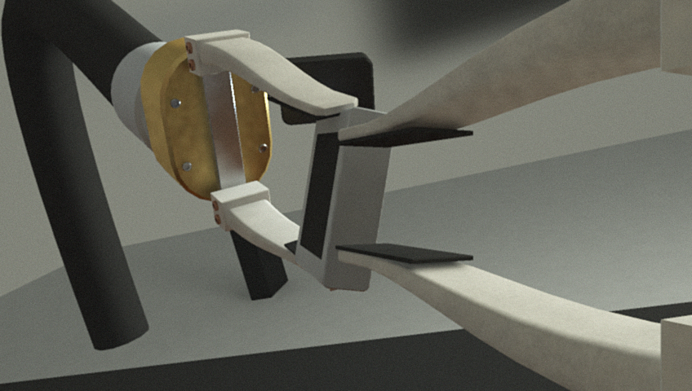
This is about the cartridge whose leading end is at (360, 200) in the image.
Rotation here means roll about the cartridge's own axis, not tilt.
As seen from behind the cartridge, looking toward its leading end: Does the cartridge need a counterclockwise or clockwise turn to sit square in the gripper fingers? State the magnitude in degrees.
Clockwise, 19°
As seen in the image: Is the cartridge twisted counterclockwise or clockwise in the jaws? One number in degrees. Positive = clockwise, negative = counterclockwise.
19
